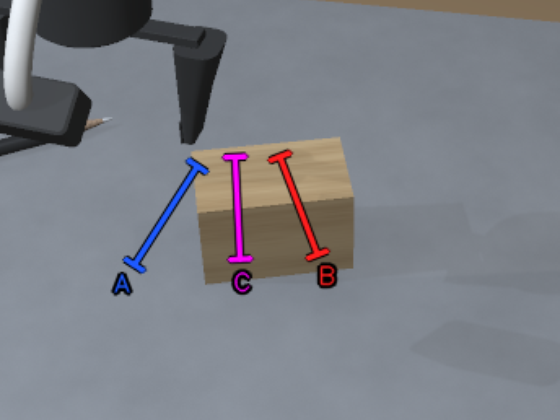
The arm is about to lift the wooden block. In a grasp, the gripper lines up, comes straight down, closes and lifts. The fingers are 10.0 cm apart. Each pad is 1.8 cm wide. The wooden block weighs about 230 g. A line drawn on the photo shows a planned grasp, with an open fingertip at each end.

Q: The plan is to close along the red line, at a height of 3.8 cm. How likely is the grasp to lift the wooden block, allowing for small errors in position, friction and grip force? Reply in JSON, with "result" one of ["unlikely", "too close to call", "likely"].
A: {"result": "likely"}
